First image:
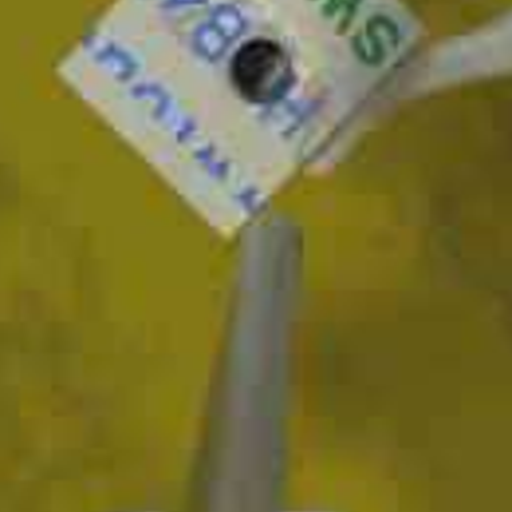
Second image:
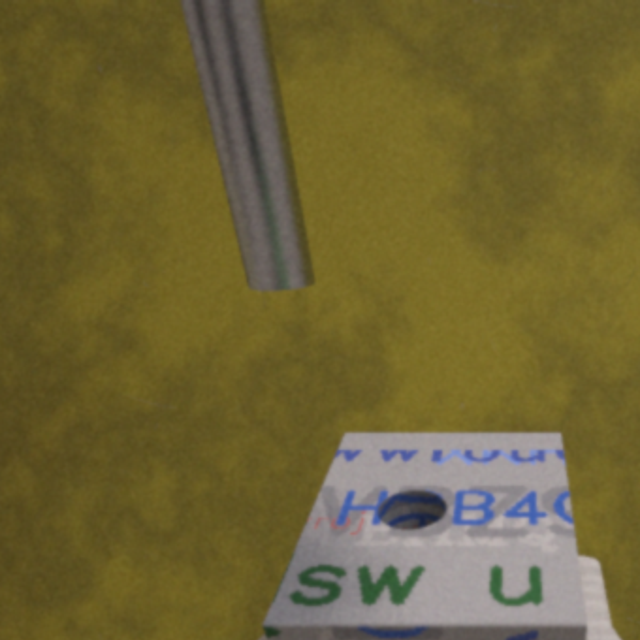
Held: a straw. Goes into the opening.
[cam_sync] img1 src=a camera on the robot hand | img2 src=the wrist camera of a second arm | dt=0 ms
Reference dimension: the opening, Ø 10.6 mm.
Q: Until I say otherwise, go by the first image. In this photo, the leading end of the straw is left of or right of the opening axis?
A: right

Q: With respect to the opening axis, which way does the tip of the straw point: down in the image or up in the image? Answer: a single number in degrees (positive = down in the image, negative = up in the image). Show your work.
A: Tip at [273, 241]
50 mm back along its center line: [256, 347]
If it were straight, that would be at [281, 311]
The difference has a component of 35.6 px down in the image
At about 8.22 px/mm, that's 35.6 / 8.22 = 4.3 mm
Its tail end leans asin(4.3 / 50) = 5° that way, so its tip points up in the image
So: -5

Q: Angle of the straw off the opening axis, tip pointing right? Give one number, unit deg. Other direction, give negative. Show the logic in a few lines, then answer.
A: Tip at [273, 241]
50 mm back along its center line: [256, 347]
If it were straight, that would be at [281, 311]
The difference has a component of 24.8 px left
At about 8.28 px/mm, that's 24.8 / 8.28 = 3.0 mm
Its tail end leans asin(3.0 / 50) = 3° that way, so its tip points right
So: 3

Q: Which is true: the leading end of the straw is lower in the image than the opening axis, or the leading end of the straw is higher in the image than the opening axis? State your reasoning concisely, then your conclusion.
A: Tip at [273, 241], opening at [261, 71]
Gap along the axis ≈ 27.9 mm
Pushed straight in, it lands at [270, 215]
Its miss has a component of 143.8 px down in the image
Scale that way ≈ 6.04 px/mm
Offset = 143.8 / 6.04 = 23.8 mm
So: lower

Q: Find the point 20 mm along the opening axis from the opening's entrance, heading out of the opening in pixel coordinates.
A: [262, 77]

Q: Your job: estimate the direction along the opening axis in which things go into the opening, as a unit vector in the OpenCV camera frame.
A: [-0.06, -0.37, 0.93]

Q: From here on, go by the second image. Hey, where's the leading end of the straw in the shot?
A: [282, 284]

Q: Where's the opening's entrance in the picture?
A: [412, 509]

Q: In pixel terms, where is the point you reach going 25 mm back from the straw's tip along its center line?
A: [235, 59]

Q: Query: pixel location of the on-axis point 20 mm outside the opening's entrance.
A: [397, 383]

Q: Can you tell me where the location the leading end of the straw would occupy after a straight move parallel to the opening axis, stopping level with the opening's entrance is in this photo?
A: [320, 456]

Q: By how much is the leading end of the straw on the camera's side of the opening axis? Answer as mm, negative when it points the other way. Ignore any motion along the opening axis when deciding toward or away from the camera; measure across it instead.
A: -20.1

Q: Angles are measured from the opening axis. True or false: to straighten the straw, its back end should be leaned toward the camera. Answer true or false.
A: true

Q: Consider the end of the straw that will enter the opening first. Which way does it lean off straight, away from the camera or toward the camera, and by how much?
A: Toward the camera, 6°
